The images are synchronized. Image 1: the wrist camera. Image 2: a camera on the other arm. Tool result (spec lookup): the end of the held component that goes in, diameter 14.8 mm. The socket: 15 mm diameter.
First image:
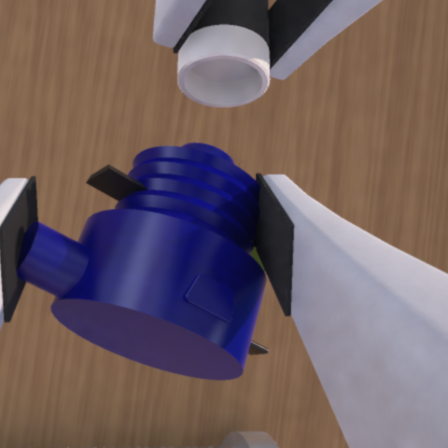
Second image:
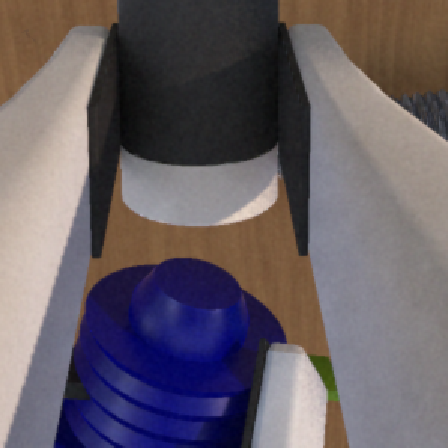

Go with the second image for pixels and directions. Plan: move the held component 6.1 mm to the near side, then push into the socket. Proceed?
Not yet. Tilt the held component's rear end 14° right and 5° to the near side, pivoting on its tip. Then make that move, and push it straight in.
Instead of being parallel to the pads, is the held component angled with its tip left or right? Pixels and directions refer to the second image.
right
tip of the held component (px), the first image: (206, 159)
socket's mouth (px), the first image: (223, 83)
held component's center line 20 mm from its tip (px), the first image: (175, 253)
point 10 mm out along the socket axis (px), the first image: (222, 127)
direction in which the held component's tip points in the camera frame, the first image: [0.30, -0.83, 0.46]
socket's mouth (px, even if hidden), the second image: (199, 195)
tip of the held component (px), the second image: (197, 282)
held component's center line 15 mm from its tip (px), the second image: (170, 385)
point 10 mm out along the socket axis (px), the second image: (200, 276)
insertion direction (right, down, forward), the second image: [0.00, -0.98, -0.21]
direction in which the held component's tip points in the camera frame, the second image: [0.24, -0.93, -0.28]
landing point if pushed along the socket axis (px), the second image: (196, 176)
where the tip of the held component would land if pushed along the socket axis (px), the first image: (208, 98)
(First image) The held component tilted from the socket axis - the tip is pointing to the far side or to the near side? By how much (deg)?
1° to the far side
